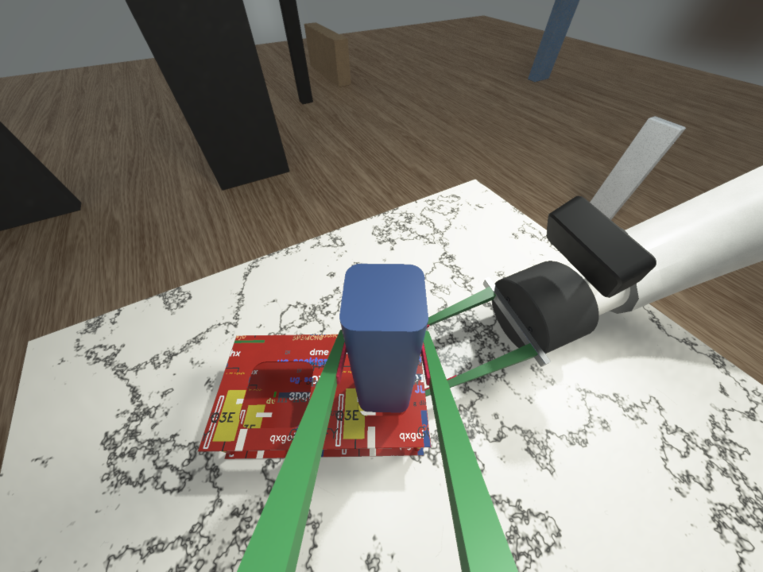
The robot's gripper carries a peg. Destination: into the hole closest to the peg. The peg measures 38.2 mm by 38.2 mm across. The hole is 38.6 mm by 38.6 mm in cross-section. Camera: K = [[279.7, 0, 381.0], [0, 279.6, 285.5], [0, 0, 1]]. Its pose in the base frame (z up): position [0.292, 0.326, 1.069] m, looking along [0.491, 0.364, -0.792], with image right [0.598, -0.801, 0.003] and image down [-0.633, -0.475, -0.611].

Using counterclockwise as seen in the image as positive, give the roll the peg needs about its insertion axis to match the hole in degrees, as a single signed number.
2

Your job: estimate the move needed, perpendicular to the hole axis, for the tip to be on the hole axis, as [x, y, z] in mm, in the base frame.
[0.6, 2.5, 0.0]

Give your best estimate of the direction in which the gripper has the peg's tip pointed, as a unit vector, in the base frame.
[-0.01, -0.02, -1.00]

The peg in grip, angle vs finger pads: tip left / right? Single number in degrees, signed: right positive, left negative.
0

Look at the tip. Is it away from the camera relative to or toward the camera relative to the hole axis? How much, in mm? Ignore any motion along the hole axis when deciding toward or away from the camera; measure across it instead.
Toward, 1.9 mm

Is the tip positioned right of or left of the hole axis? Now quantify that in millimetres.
Right, 1.7 mm

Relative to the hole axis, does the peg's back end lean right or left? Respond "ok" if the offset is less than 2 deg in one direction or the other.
ok

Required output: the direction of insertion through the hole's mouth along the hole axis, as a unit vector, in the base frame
[0.00, 0.00, -1.00]
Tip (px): (384, 386)
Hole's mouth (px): (381, 390)
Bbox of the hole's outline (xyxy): [358, 367, 406, 415]
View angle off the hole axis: 17 deg
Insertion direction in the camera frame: [0.00, 0.61, 0.79]
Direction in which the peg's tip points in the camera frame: [0.01, 0.63, 0.78]

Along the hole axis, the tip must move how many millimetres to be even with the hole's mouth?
Unclear at this size: about 0 to 20 mm. A closer look would help.
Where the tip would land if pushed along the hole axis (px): (384, 393)
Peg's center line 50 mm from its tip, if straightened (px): (385, 361)
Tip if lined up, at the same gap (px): (382, 384)
